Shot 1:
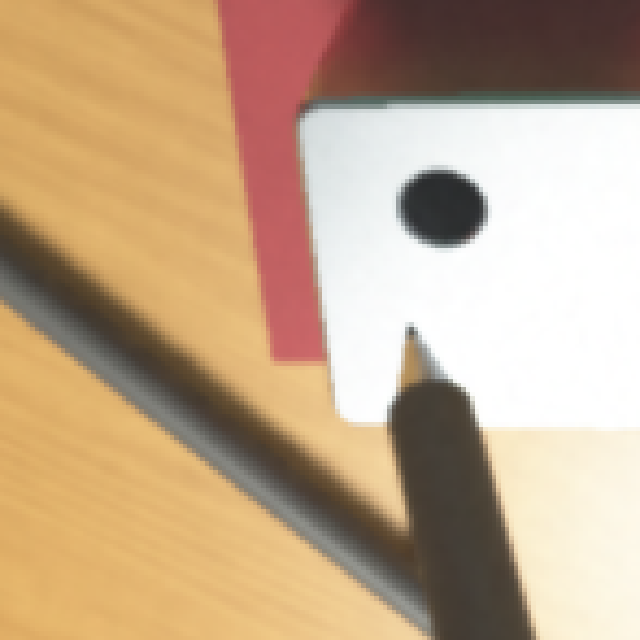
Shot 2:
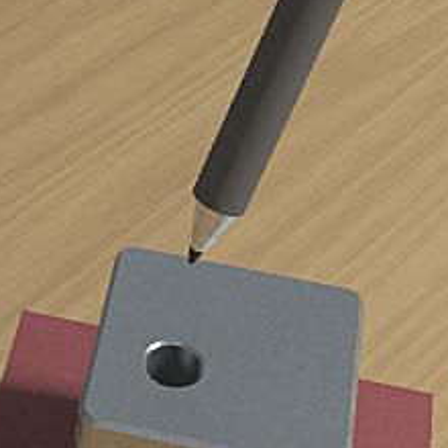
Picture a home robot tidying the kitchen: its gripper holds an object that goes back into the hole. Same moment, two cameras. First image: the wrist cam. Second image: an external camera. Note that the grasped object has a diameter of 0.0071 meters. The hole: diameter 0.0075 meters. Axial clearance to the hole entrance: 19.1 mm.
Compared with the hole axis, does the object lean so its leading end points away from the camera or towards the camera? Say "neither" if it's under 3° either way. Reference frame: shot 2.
Towards
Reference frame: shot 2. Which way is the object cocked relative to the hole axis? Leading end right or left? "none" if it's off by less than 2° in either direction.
Left
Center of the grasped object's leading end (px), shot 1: [409, 324]
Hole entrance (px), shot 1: [442, 209]
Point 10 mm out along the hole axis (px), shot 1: [426, 266]
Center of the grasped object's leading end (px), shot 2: [190, 262]
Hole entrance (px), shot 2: [173, 363]
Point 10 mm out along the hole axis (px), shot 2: [181, 311]
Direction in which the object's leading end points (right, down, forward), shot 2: [-0.32, 0.86, 0.40]
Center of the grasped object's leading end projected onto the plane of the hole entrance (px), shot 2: [173, 364]
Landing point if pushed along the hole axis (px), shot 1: [440, 210]
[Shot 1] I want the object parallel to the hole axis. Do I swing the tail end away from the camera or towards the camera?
Towards
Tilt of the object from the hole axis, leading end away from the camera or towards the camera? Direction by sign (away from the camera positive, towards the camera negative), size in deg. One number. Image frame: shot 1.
-8
